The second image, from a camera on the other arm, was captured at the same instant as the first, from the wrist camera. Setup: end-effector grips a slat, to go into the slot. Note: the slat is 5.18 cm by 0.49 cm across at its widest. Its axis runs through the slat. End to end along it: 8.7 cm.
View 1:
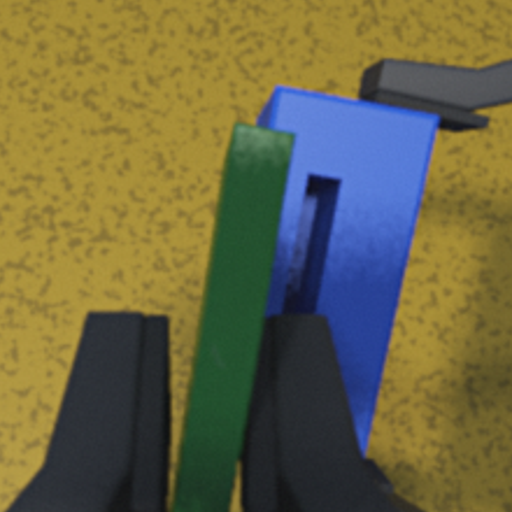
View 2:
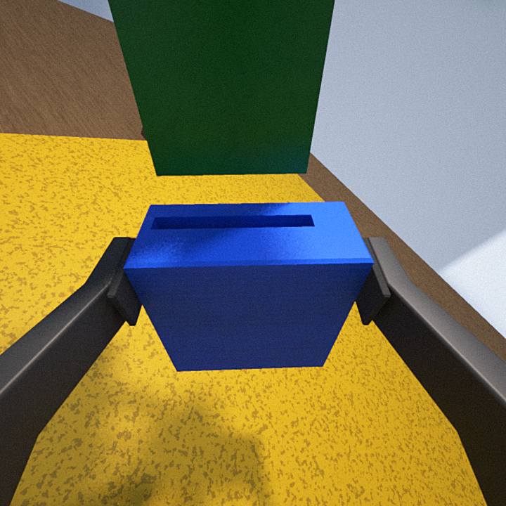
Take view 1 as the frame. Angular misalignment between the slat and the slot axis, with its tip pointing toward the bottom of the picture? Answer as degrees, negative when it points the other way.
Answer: 0
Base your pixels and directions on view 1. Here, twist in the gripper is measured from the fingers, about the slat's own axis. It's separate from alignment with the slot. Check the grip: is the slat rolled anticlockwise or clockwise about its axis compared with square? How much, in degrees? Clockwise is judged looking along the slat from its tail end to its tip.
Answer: Clockwise, 8°
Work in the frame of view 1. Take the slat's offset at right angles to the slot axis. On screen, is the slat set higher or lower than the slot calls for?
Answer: higher
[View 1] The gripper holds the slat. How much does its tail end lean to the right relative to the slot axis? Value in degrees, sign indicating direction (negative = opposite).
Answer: 0
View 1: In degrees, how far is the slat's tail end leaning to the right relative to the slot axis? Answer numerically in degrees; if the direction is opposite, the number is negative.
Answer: 0
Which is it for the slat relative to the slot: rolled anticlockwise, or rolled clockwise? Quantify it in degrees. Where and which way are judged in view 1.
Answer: Anticlockwise, 1°
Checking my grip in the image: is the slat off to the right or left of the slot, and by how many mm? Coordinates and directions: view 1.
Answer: Left, 16.2 mm
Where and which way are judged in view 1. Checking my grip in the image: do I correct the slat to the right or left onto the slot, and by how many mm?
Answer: Right, 16.2 mm
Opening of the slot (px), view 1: (297, 316)
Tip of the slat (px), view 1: (213, 309)
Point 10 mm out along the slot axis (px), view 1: (302, 324)
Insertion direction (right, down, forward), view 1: [-0.02, -0.23, 0.97]
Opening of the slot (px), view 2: (233, 221)
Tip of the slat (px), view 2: (232, 171)
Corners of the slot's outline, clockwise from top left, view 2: (154, 217), (311, 214), (315, 226), (150, 229)
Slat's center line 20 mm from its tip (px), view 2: (229, 109)
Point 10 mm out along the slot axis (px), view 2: (232, 195)
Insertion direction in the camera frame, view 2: [-0.01, 0.71, 0.71]
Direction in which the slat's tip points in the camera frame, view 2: [-0.01, 0.71, 0.71]
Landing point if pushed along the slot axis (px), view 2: (233, 194)
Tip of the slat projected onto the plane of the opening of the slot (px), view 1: (213, 303)
